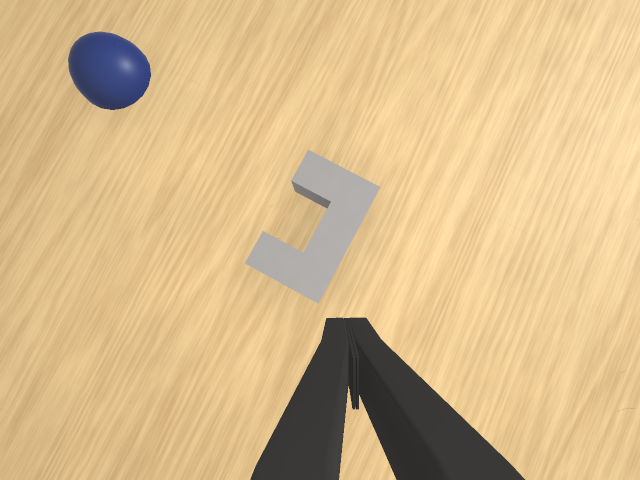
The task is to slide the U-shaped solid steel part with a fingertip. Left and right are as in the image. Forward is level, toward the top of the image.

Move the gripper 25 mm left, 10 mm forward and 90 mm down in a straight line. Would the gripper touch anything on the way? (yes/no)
yes
